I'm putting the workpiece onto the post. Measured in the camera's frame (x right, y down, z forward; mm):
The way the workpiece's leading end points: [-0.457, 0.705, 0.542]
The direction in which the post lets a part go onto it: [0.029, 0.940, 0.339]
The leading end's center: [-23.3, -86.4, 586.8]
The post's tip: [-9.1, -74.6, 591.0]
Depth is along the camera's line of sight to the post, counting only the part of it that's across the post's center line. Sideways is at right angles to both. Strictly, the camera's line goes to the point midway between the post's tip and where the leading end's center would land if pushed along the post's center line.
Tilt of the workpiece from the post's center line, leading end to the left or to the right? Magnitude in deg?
28.2° left

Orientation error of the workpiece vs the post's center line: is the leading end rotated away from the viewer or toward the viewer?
away

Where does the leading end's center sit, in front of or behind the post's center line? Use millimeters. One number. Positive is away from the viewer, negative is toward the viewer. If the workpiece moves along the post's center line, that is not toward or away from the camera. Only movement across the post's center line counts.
0.6

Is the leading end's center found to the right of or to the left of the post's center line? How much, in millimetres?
13.8 mm left
